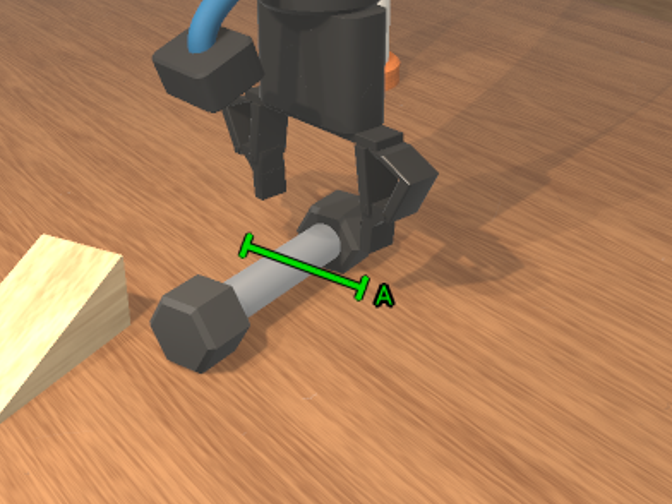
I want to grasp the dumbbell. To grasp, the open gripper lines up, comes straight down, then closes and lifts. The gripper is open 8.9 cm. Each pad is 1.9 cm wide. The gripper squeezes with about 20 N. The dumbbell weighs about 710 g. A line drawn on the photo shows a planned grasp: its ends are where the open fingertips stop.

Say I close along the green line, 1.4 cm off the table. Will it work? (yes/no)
yes
